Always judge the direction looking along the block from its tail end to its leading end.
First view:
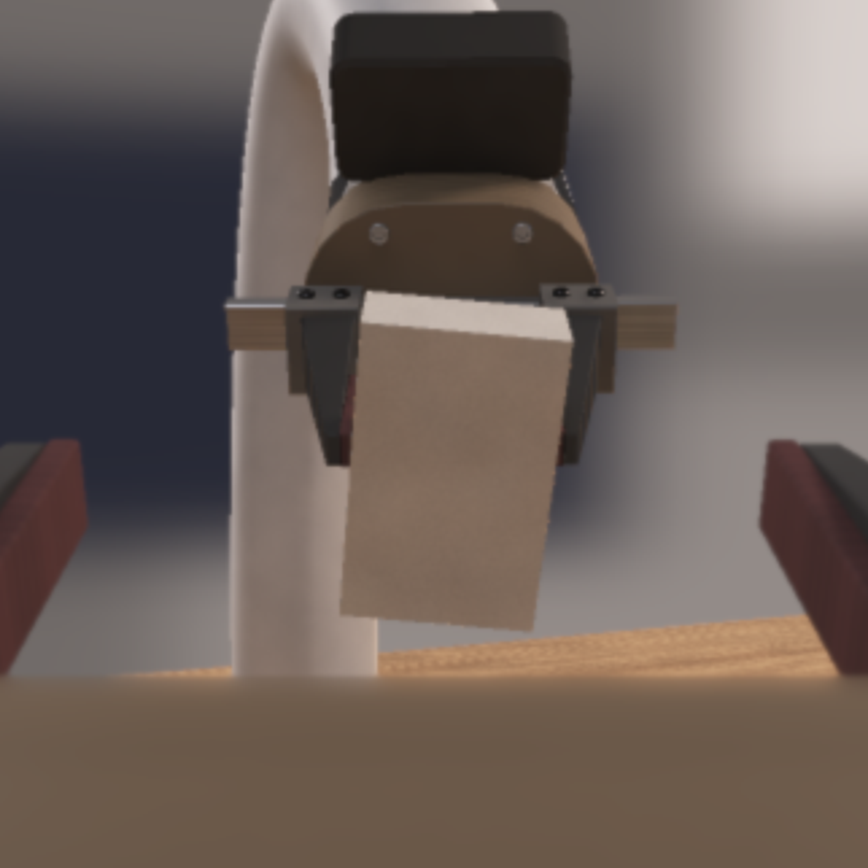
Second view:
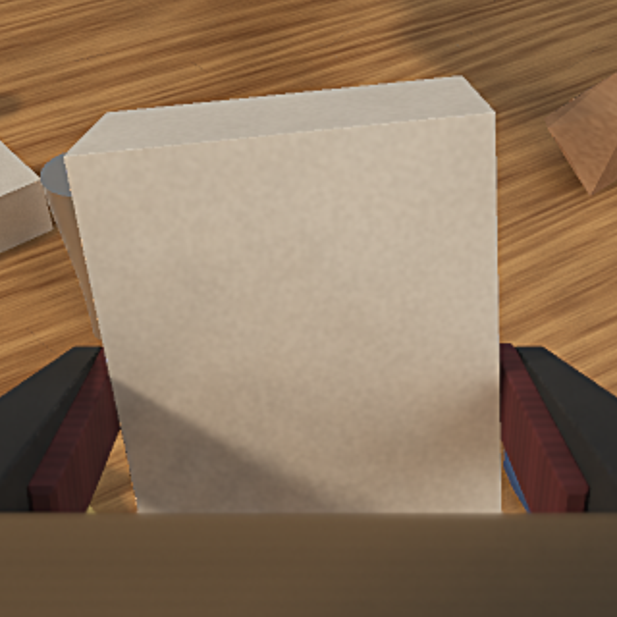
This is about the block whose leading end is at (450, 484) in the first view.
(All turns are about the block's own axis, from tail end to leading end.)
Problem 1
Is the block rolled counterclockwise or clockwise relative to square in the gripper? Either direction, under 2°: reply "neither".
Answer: Counterclockwise
